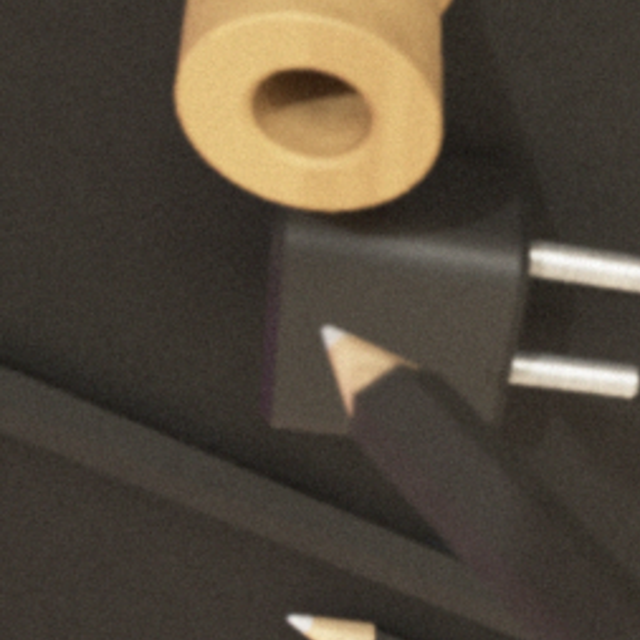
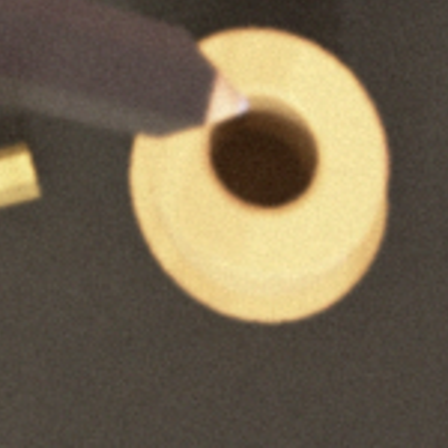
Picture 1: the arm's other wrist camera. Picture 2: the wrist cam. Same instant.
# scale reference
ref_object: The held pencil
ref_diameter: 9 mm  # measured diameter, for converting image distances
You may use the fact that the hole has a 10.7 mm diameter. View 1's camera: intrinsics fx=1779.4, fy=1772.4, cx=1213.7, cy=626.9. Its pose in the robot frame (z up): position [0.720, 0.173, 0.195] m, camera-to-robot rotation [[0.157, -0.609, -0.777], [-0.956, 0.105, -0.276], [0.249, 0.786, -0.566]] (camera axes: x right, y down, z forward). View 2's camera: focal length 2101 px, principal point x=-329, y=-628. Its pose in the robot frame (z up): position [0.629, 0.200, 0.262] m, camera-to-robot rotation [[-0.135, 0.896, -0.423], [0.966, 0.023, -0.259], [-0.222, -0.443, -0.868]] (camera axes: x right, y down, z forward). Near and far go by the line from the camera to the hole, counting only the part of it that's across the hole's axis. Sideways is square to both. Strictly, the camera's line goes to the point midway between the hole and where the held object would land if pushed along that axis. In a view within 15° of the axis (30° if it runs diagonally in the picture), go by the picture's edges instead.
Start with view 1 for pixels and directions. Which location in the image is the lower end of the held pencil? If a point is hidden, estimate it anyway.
x=327, y=330

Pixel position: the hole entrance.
x=312, y=118

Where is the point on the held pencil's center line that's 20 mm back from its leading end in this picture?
x=447, y=460

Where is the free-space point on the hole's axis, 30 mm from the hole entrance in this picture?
x=299, y=332

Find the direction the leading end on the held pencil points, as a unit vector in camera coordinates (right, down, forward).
[-0.69, -0.61, 0.39]

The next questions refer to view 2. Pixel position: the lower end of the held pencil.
x=243, y=103

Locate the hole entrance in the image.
x=263, y=150

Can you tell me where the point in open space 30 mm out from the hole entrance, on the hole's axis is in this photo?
x=270, y=107

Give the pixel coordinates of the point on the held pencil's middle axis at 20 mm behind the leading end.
x=117, y=69

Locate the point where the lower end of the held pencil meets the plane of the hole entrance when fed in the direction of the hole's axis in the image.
x=239, y=147

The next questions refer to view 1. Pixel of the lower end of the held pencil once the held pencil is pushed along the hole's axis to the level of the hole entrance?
x=337, y=118

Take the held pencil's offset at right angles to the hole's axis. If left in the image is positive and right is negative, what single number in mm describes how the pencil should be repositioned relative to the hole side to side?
+2 mm

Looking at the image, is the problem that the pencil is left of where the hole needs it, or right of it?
It's right of it.

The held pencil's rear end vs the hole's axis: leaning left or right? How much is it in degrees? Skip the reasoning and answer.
28° right

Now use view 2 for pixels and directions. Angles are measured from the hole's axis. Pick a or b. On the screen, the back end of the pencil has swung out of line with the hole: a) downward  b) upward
b

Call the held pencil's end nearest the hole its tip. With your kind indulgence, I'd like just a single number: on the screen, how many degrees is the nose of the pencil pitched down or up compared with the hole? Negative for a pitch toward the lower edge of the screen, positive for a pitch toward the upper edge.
-2°

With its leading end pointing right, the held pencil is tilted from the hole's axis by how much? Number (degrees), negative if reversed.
30

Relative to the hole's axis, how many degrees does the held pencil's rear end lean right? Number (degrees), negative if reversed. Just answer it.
-30
